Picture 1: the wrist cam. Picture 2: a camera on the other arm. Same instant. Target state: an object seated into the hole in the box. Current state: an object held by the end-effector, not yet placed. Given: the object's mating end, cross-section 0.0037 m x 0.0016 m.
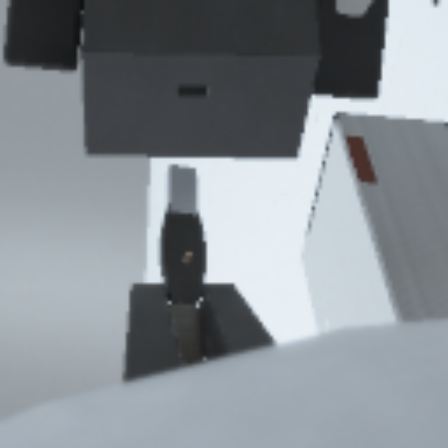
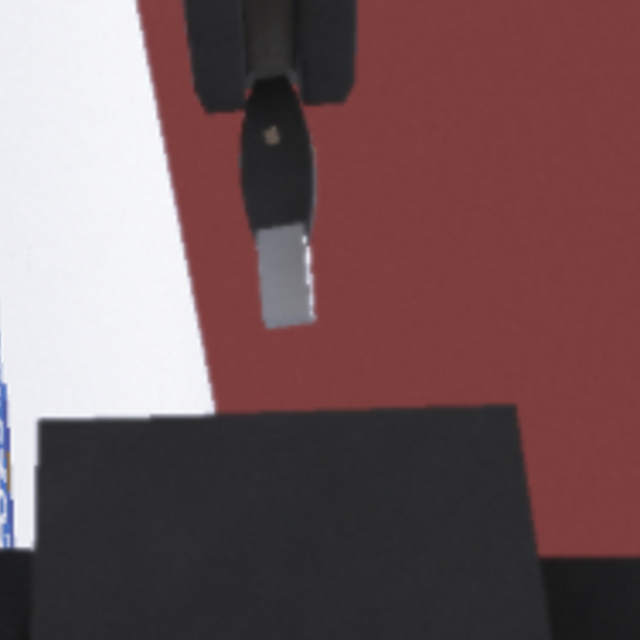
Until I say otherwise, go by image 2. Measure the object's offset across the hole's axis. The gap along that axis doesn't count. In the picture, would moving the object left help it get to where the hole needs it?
Yes
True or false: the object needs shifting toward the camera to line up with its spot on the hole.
True
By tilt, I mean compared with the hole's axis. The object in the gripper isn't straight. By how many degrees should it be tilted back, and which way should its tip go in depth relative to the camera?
3°, tip toward the camera
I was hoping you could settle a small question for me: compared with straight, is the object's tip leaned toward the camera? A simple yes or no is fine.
No
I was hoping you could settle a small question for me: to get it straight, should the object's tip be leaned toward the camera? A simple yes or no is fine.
Yes
